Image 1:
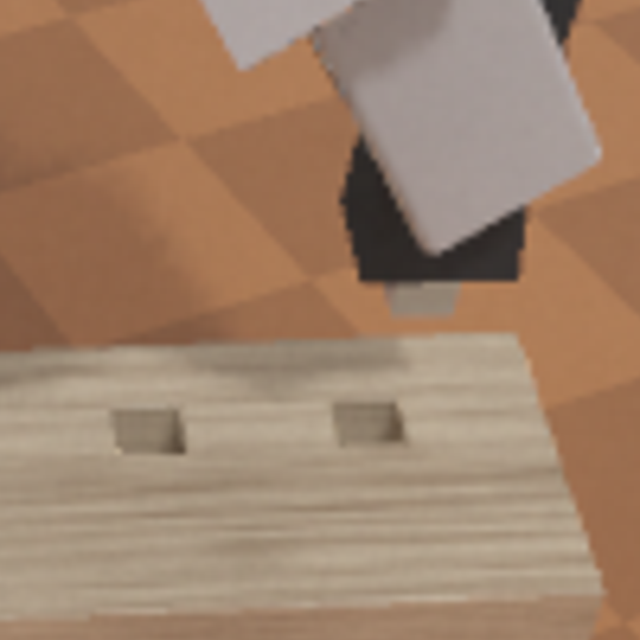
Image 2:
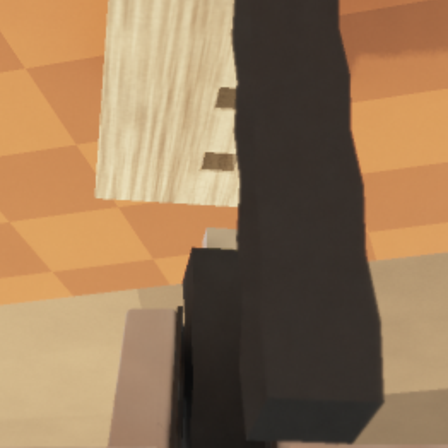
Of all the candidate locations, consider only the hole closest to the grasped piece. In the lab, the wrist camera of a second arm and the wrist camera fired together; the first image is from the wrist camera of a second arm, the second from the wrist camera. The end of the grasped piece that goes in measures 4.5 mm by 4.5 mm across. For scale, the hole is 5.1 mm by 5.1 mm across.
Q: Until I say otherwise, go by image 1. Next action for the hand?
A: Move the grasped piece 1.7 mm left and 0.6 mm toward the camera. Then push it straight in.

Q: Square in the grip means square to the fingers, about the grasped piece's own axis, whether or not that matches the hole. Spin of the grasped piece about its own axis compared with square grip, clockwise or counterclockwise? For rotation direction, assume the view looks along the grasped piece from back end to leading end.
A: Clockwise

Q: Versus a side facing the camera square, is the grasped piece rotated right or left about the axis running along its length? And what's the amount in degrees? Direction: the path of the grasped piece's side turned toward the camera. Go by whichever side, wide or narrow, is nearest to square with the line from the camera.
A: Can't tell exactly from this view: somewhere between 2° right and 40° right. A closer look or another angle would help.
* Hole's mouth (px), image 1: x=368, y=420
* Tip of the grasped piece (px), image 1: x=416, y=297
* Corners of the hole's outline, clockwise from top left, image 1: x=329, y=398, x=396, y=396, x=408, y=441, x=340, y=444
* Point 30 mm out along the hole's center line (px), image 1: x=436, y=69
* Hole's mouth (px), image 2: x=219, y=162
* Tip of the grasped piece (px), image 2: x=219, y=235
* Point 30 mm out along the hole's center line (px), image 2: x=221, y=355
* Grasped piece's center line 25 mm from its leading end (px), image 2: x=221, y=408
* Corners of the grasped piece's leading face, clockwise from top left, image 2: x=206, y=226, x=236, y=228, x=231, y=243, x=202, y=241
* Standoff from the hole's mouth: 11.3 mm
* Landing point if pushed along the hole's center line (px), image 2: x=218, y=169
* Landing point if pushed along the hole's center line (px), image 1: x=391, y=418
